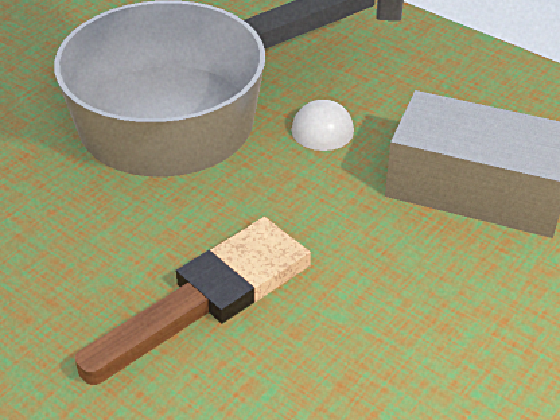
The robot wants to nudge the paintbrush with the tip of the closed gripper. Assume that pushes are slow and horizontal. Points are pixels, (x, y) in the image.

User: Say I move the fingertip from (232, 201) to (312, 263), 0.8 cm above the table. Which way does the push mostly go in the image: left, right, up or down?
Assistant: right

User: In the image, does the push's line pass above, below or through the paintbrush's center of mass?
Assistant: Above it

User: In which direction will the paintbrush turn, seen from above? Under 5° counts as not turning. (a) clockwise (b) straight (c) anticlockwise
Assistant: a
